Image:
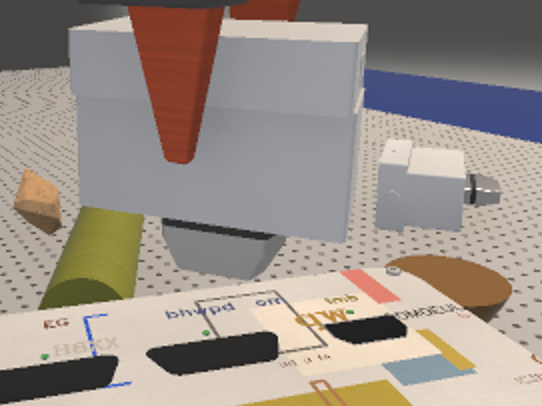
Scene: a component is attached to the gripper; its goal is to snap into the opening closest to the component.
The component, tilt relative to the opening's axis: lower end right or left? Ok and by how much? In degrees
2° left
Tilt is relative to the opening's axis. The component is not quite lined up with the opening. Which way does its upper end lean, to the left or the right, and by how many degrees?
To the right, 2°
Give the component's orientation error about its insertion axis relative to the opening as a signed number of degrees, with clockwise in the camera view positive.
34°
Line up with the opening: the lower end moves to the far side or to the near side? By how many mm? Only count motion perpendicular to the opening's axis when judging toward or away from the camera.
0.2 mm to the near side
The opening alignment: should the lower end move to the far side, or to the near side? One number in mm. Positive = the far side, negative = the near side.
-0.2
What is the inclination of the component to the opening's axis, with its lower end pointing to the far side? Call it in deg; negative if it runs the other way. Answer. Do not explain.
3
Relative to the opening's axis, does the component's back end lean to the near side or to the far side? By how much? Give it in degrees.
3° to the near side
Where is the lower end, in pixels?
(216, 268)
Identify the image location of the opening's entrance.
(218, 353)
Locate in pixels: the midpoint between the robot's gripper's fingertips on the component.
(221, 137)
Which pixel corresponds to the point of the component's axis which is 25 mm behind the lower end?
(219, 167)
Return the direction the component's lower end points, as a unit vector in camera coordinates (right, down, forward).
[-0.01, 0.97, 0.26]
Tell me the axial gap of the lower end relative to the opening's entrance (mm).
21.9
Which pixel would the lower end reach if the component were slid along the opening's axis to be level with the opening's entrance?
(216, 352)
